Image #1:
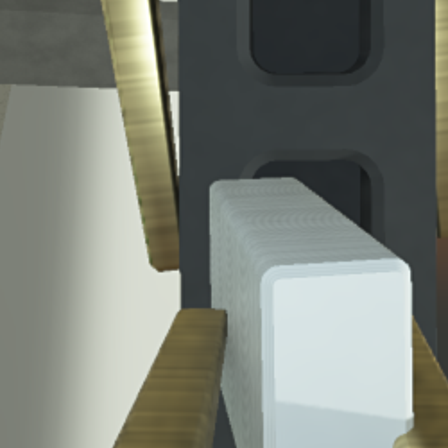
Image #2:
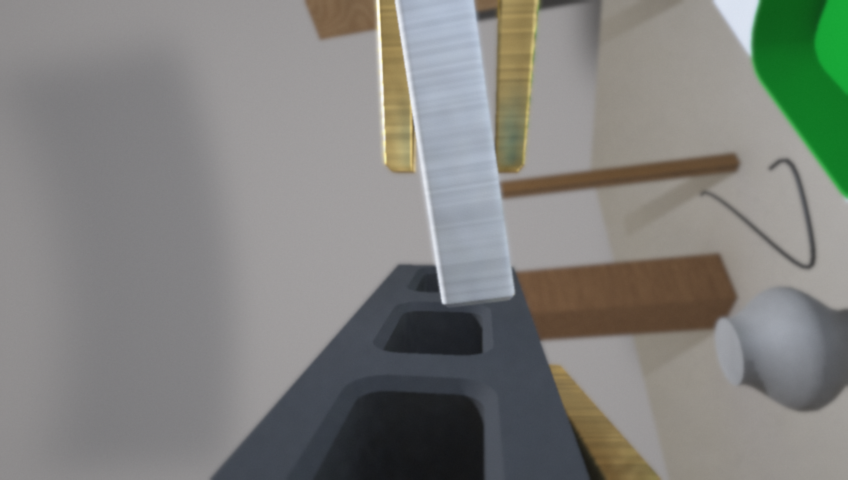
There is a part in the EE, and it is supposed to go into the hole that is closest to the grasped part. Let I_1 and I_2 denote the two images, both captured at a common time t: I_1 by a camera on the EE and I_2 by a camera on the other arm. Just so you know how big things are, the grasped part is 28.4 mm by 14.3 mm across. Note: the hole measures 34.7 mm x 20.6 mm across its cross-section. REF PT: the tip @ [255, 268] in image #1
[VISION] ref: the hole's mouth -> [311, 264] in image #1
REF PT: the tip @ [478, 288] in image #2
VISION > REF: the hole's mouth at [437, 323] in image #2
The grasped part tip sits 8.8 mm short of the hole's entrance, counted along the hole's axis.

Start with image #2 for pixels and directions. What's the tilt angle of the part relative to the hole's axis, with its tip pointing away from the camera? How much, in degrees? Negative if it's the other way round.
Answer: -1
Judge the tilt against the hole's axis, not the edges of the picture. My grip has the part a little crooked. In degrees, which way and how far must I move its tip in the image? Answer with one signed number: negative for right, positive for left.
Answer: 9°
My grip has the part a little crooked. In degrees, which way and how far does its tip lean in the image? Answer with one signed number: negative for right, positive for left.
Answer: -9°
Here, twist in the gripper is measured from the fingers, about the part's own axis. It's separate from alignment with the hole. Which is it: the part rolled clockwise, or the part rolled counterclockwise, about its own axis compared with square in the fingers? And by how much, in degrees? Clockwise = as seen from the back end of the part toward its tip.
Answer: 2° counterclockwise
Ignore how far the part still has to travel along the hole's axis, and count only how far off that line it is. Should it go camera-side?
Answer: No.
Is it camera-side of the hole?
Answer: Yes.
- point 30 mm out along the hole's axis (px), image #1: [319, 315]
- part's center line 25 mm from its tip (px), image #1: [281, 312]
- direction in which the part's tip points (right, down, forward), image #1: [-0.19, -0.02, 0.98]
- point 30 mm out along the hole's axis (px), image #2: [438, 192]
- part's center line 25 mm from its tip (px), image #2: [461, 176]
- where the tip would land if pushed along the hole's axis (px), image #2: [477, 327]
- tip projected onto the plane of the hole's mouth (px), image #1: [257, 256]
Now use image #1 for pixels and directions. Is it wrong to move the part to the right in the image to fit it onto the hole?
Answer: No
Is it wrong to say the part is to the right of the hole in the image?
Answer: Yes
